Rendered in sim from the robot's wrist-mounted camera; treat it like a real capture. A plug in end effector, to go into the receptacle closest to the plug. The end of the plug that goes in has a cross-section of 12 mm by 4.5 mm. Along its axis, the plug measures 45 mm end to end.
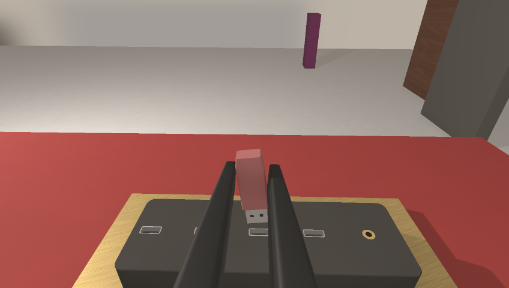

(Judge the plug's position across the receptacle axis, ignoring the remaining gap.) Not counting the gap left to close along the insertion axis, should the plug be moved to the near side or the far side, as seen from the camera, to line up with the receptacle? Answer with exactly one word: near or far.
far
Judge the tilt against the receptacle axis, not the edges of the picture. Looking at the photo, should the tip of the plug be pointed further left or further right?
It should be pointed further left.
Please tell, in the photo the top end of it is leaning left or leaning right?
left
